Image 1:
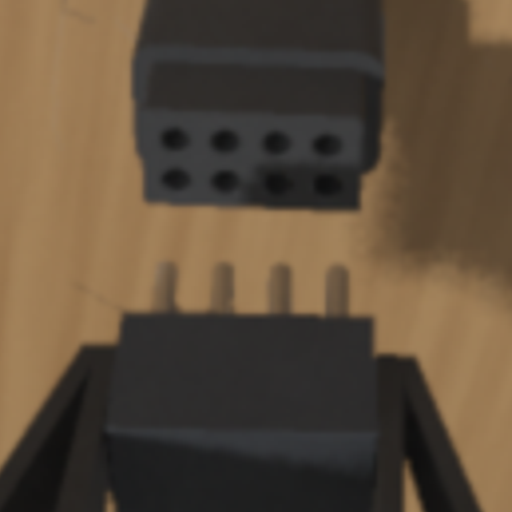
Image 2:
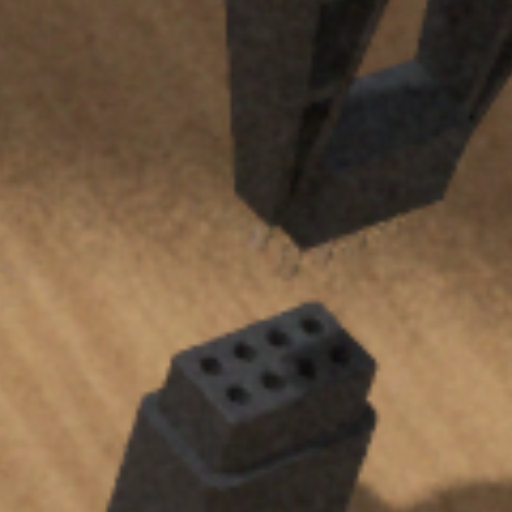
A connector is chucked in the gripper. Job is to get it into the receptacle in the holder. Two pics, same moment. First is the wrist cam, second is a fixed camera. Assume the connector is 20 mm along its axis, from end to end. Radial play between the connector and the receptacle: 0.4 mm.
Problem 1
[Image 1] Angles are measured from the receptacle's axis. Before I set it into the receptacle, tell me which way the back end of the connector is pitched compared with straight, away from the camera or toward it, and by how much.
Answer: Away from the camera by 3°
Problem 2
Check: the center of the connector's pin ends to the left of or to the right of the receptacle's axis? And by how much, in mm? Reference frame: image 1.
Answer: 1 mm right
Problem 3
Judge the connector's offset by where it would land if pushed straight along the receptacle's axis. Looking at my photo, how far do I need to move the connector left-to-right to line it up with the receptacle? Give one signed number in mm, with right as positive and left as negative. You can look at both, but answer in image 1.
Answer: -1 mm
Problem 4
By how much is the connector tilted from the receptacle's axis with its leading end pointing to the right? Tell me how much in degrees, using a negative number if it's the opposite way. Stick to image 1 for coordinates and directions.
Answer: -2
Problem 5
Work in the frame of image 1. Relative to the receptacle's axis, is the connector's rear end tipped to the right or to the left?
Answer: right
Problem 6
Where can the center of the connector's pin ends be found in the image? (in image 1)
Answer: (252, 290)
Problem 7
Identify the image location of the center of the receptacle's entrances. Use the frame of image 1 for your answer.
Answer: (251, 164)
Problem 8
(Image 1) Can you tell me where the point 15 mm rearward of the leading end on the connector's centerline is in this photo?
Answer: (245, 426)
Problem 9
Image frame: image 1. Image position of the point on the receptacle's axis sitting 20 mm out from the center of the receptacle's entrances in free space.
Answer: (236, 307)
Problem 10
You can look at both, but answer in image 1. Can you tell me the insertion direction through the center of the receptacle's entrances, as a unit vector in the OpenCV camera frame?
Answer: [0.07, -0.49, 0.87]
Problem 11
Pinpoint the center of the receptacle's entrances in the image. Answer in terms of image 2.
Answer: (276, 358)
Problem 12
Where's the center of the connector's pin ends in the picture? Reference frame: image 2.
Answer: (322, 241)
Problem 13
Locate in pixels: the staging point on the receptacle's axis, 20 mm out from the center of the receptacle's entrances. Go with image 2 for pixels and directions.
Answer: (318, 232)
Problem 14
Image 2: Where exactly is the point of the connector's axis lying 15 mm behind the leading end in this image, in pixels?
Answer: (361, 147)
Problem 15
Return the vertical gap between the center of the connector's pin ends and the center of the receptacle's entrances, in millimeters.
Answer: 18
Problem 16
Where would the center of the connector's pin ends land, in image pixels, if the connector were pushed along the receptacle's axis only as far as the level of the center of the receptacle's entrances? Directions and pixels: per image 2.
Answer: (284, 354)
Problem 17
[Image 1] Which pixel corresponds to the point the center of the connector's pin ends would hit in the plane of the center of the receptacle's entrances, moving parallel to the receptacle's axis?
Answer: (264, 163)
